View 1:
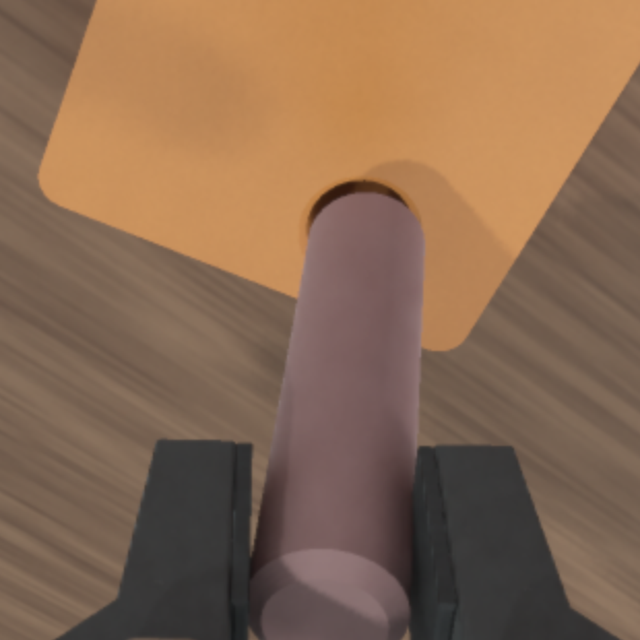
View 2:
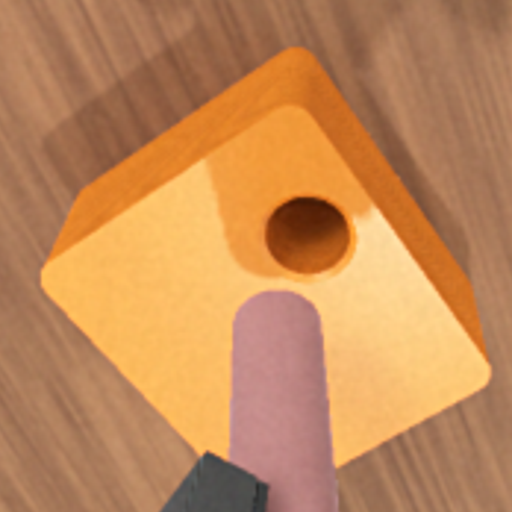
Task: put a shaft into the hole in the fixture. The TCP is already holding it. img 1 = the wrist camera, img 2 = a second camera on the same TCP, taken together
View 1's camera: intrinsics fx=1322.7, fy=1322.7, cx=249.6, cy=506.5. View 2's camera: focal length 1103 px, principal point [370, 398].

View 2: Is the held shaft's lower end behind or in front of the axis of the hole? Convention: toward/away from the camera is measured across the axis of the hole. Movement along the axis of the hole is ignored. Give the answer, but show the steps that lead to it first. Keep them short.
View 2: tip at [277, 322], hole at [307, 239]
View 1: tip at [367, 239], hole at [359, 233]
Let g be the gap along the axis, d the offset away from view 2's camera, and s the offset to the right in view 2
s ≈ -4.7 mm
In view 2 it looks 15.5 mm out along the axis: 0.43 g + 0.9 d + 0.02 s = 15.5
In view 1 it looks 0.9 mm out along the axis: 0.48 g - 0.8 d + 0.35 s = 0.9
Solving: g = 19.0 mm, d = 8.2 mm
Answer: Behind
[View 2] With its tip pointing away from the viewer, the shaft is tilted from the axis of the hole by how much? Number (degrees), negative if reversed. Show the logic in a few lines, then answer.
Tip at [277, 322]
50 mm back along its center line: [282, 501]
If it were straight, that would be at [262, 490]
The difference has a component of 9.9 px away from the viewer
At about 5.24 px/mm, that's 9.9 / 5.24 = 1.9 mm
Its tail end leans asin(1.9 / 50) = 2° that way, so its tip points toward the viewer
Answer: -2
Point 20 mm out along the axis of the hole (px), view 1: [361, 300]
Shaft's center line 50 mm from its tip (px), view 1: [343, 453]
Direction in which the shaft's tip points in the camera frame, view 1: [0.12, -0.64, 0.76]
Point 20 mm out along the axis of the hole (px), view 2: [305, 287]
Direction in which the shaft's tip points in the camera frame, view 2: [-0.08, -0.59, 0.80]
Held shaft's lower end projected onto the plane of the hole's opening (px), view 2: [281, 274]
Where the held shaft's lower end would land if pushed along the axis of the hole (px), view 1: [364, 178]
